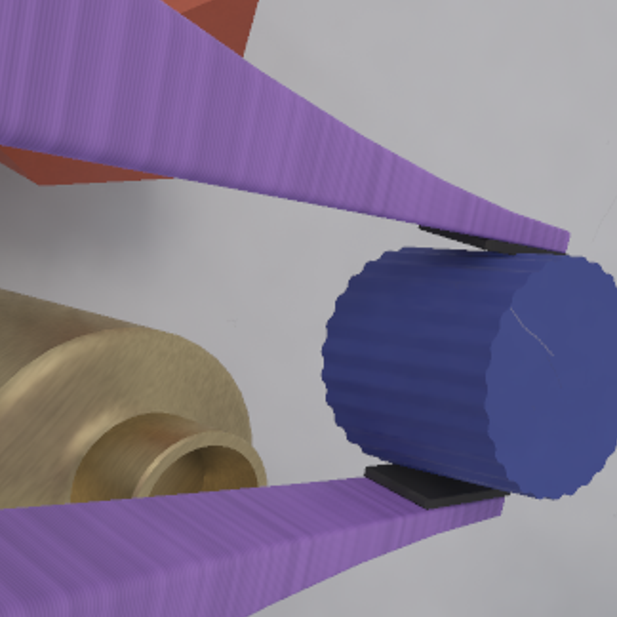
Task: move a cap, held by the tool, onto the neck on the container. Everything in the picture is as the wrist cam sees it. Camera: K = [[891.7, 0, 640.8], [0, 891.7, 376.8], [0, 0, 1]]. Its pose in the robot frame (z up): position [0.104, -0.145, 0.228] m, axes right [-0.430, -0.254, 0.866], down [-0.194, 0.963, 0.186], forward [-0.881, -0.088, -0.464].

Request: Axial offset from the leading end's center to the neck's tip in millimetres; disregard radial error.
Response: 37.7 mm

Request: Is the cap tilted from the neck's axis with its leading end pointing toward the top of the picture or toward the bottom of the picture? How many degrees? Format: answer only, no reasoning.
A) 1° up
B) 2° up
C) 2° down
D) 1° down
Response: C

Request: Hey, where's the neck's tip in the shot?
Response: (204, 506)

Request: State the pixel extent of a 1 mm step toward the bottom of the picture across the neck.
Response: 6.3

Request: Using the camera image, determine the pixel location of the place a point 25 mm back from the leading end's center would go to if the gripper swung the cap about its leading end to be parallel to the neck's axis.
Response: (554, 388)

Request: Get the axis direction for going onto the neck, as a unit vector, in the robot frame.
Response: [0.00, 0.00, -1.00]

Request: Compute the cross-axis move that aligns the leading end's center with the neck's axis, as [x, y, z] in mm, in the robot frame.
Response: [-4.2, 31.8, 0.0]

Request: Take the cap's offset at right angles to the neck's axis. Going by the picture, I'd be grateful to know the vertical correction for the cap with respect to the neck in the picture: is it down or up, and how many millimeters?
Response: Down, 31.3 mm

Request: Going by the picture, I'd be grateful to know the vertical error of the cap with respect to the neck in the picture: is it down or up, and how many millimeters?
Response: Up, 31.3 mm

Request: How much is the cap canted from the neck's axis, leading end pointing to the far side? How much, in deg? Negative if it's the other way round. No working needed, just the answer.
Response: 5

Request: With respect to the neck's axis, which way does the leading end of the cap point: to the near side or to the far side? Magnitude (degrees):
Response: far side, 5°

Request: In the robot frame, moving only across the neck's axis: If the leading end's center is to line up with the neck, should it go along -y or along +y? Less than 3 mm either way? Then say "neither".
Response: +y

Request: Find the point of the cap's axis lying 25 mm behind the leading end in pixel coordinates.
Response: (547, 375)

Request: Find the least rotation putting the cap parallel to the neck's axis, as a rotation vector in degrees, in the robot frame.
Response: [-3, -5, 0]

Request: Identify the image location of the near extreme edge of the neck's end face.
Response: (138, 494)

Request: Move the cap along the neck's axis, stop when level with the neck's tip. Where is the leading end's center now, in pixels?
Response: (240, 315)

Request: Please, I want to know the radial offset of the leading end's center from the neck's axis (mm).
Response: 32.1 mm
